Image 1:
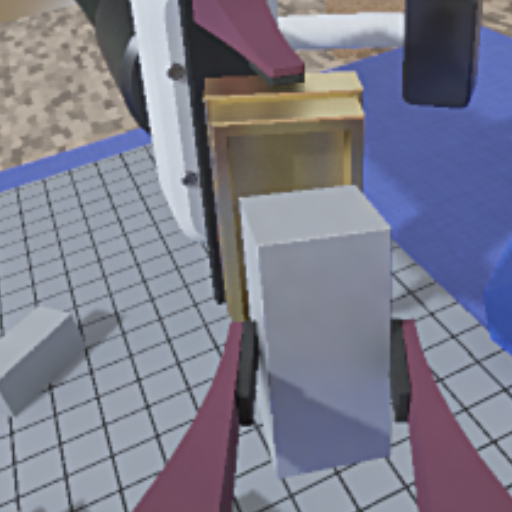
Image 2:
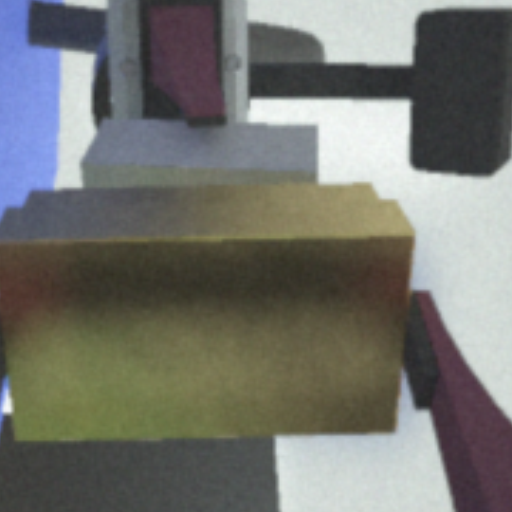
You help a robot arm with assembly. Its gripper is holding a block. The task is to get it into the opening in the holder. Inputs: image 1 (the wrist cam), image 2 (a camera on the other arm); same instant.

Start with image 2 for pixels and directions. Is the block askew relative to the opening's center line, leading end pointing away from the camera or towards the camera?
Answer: Away
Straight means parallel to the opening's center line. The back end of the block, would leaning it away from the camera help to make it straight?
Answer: Yes
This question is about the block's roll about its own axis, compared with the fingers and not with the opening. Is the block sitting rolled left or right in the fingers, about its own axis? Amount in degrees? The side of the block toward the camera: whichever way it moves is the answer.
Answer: 1.6° right
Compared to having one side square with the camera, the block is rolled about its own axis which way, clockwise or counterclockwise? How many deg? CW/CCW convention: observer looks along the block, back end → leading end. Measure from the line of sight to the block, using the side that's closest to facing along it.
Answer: 13.7° clockwise
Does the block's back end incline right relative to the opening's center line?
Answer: Yes
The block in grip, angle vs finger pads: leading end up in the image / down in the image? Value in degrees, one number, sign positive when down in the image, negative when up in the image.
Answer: 12.7
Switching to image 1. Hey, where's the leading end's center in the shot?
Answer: (304, 302)
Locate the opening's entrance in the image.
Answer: (293, 238)
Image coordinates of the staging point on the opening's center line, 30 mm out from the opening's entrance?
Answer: (306, 321)
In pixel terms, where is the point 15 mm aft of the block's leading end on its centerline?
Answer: (321, 341)
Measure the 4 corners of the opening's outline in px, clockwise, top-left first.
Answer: (226, 136), (350, 129), (349, 322), (244, 331)
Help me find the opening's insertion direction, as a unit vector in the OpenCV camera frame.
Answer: [-0.13, -0.52, 0.84]
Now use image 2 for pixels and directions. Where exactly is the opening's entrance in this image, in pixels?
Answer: (202, 269)
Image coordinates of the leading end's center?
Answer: (198, 215)
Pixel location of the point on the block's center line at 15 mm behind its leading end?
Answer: (207, 179)
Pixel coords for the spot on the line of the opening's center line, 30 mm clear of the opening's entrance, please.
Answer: (201, 203)
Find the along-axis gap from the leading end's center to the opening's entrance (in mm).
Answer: 23.1
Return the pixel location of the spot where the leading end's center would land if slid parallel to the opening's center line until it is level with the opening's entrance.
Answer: (199, 268)
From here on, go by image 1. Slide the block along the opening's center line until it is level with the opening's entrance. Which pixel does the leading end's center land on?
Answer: (295, 240)
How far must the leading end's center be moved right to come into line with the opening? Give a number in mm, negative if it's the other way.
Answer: -0.2
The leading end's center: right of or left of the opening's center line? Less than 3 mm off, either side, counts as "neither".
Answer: neither
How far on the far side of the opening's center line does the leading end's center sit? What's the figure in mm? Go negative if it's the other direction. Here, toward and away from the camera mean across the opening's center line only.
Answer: 0.6
